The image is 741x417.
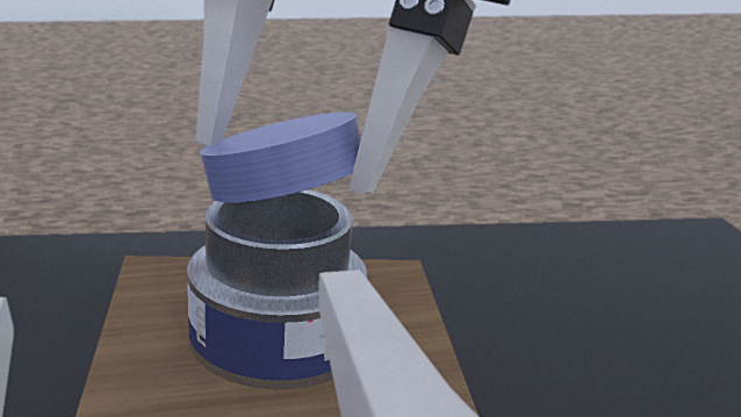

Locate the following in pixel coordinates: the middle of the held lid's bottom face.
(287, 178)
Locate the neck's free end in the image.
(278, 213)
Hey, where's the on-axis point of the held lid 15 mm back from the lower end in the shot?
(278, 137)
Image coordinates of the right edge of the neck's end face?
(349, 215)
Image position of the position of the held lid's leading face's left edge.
(211, 195)
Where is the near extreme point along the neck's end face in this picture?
(277, 244)
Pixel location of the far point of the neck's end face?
(279, 186)
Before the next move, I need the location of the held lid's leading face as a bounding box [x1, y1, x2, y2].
[211, 156, 365, 202]
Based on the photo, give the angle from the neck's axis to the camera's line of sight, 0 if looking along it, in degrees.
66°
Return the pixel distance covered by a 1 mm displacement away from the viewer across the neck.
1.1
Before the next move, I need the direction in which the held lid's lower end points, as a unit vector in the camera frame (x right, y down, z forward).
[0.24, 0.94, 0.25]
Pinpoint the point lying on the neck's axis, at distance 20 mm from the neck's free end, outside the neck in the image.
(280, 160)
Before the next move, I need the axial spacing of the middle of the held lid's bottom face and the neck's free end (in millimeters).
11.2 mm
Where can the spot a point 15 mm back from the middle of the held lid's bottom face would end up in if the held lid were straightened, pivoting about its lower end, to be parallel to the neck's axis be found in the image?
(289, 138)
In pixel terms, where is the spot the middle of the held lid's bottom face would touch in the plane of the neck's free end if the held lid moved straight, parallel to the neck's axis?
(286, 207)
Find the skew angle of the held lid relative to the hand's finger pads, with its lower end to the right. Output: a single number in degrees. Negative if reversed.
24
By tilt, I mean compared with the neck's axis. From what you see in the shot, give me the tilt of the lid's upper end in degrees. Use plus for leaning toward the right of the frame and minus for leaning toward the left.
-15°
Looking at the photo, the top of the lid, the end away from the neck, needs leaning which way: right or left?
right
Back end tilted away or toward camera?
away
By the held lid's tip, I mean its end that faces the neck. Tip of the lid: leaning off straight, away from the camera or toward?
Toward
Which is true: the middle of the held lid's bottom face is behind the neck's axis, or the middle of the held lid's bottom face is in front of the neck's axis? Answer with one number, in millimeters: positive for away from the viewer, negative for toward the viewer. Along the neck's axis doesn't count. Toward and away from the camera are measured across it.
5.7
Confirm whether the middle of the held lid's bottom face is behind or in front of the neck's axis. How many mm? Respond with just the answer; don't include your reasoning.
behind, 5.7 mm
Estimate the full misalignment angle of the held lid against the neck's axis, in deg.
18°
